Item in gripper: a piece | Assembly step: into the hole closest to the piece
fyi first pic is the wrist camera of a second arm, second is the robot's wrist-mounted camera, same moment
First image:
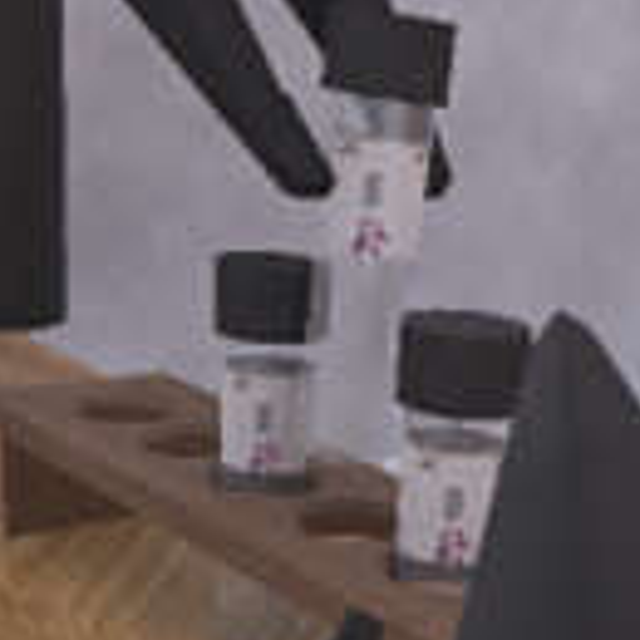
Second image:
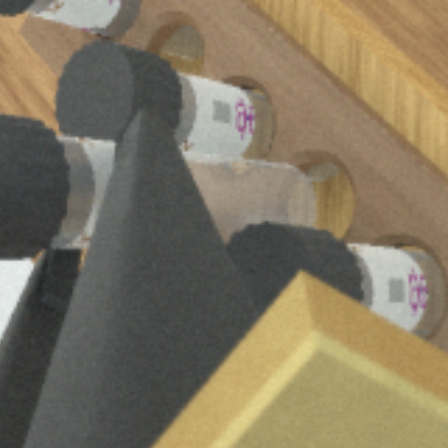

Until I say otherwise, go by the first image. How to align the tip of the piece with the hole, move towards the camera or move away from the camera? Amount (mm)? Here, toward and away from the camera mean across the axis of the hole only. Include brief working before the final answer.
The first image: tip at (342, 454), hole at (349, 519)
The second image: tip at (283, 208), hole at (308, 205)
Let g be the gap along the axis, d the offset away from the first image's camera, and s the offset to the right in the first image
s ≈ -1.8 mm
In the first image it looks 10.9 mm out along the axis: 0.94 g + 0.34 d = 10.9
In the second image it looks 1.3 mm across the axis (down is positive): 0.95 d + 0.32 s = 1.3
Solving: g = 10.9 mm, d = 2.0 mm
Final answer: 2.0 mm towards
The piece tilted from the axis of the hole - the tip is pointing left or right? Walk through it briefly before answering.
Tip at (342, 454)
50 mm back along its center line: (377, 155)
If it were straight, that would be at (360, 153)
The difference has a component of 16.7 px right
At about 6.36 px/mm, that's 16.7 / 6.36 = 2.6 mm
Its tail end leans asin(2.6 / 50) = 3° that way, so its tip points left
Final answer: Left
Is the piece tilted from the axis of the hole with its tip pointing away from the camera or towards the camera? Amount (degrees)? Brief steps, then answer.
If it were straight, the piece would be seen about 73° from end-on
It's seen about 74° from end-on
Its tail end leans 74 - 73 = 1° away from the camera, so its tip points towards the camera
Final answer: 1 degree towards
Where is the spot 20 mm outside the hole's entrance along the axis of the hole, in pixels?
(356, 407)
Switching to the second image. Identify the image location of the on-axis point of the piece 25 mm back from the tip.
(189, 201)
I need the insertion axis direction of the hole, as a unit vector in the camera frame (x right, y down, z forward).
[0.66, 0.07, 0.75]
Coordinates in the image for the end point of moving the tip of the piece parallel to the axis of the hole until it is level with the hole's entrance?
(317, 213)
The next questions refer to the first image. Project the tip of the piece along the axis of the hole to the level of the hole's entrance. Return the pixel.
(339, 514)
